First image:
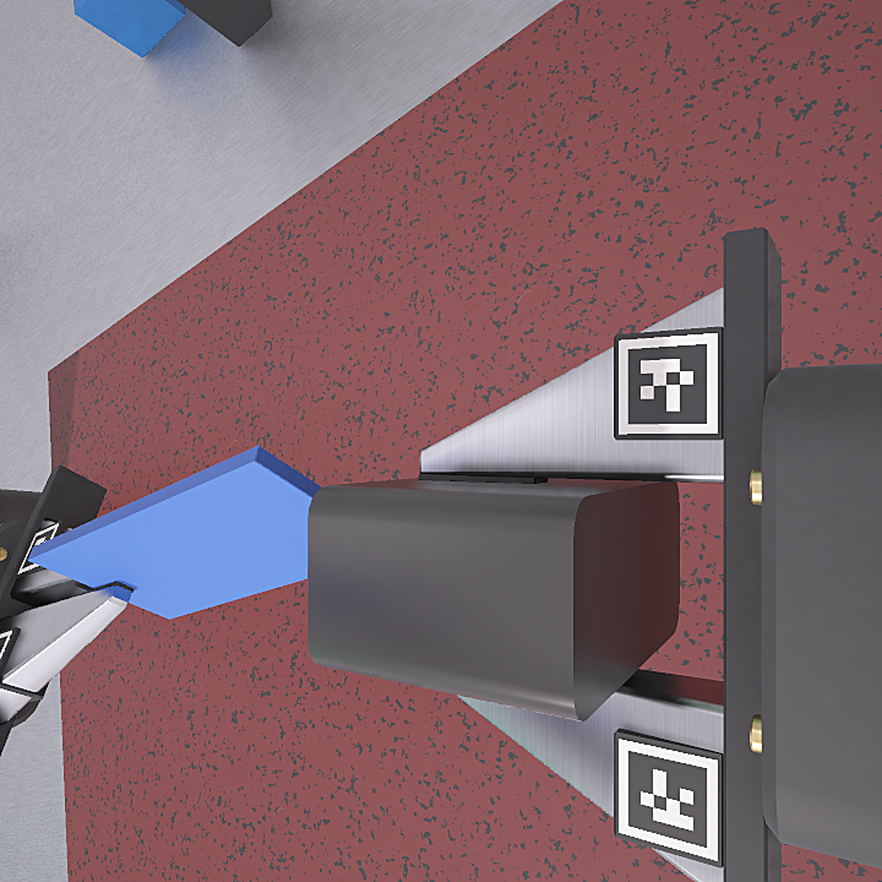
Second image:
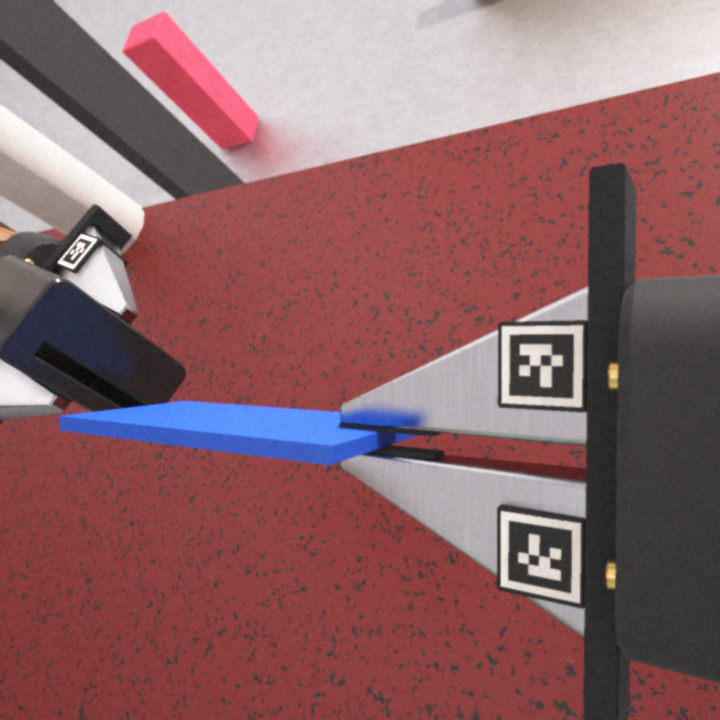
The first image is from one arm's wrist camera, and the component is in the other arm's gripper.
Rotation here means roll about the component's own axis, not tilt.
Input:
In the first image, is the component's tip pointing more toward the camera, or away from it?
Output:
toward

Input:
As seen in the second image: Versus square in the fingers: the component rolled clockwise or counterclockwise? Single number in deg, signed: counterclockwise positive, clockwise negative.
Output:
0
